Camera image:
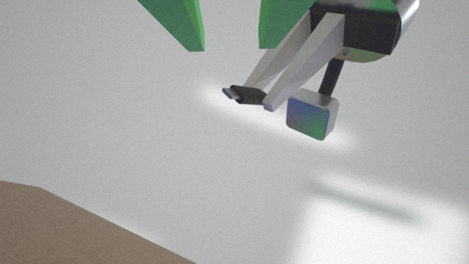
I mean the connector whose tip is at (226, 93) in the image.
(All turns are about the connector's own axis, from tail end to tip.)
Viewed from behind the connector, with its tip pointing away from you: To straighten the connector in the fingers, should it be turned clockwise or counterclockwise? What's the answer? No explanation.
Clockwise

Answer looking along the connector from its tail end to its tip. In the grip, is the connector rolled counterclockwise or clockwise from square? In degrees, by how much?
18.5° counterclockwise

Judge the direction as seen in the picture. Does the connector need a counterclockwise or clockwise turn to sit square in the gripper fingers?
Counterclockwise

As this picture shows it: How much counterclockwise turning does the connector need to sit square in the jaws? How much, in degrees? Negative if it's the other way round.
18.5
